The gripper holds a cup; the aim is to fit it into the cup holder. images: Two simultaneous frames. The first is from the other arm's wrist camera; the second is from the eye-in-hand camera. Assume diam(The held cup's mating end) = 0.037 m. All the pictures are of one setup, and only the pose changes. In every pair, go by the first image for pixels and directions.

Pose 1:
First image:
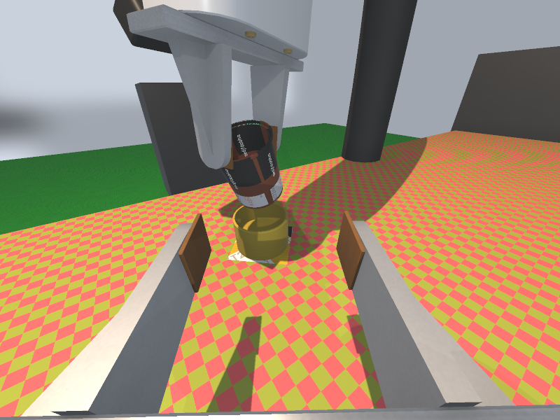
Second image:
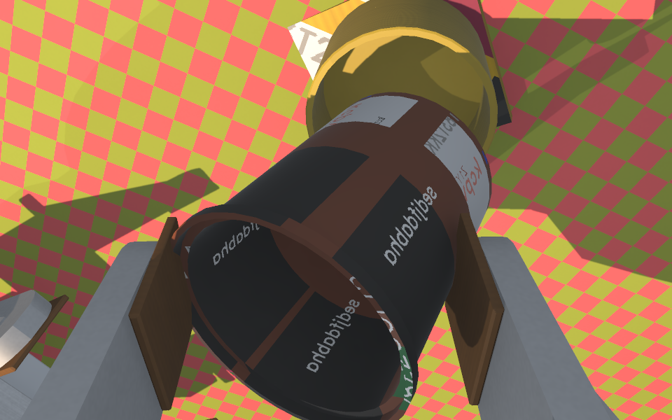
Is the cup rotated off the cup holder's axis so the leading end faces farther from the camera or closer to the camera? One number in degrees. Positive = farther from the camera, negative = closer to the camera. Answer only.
+17.3
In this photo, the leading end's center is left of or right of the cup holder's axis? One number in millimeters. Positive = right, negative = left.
+1
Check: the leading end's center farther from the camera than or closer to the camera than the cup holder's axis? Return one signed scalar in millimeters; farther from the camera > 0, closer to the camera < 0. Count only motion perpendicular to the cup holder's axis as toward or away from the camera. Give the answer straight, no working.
+1
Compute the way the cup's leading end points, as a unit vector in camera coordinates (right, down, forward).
[0.20, 0.60, 0.78]

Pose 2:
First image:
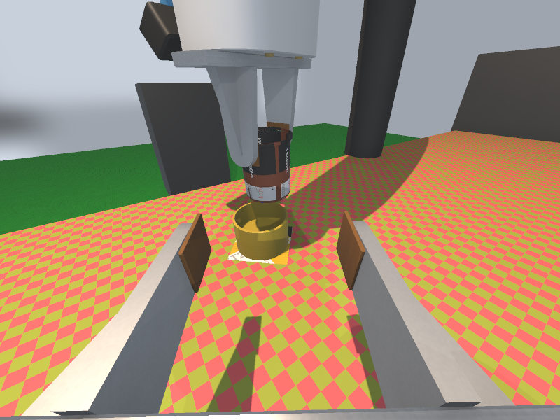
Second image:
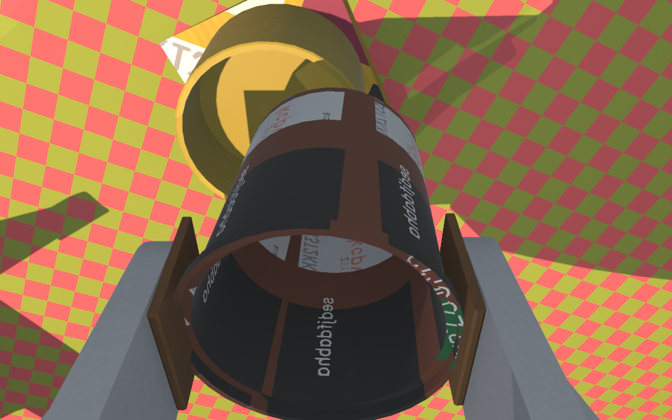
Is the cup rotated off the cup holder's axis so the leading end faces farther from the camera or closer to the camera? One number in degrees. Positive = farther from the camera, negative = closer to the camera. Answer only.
+2.1
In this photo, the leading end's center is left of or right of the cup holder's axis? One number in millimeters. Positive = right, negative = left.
+8
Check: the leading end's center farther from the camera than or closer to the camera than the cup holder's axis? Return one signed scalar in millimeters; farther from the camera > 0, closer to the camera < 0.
+13
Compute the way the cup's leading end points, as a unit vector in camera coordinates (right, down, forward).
[0.04, 0.81, 0.59]
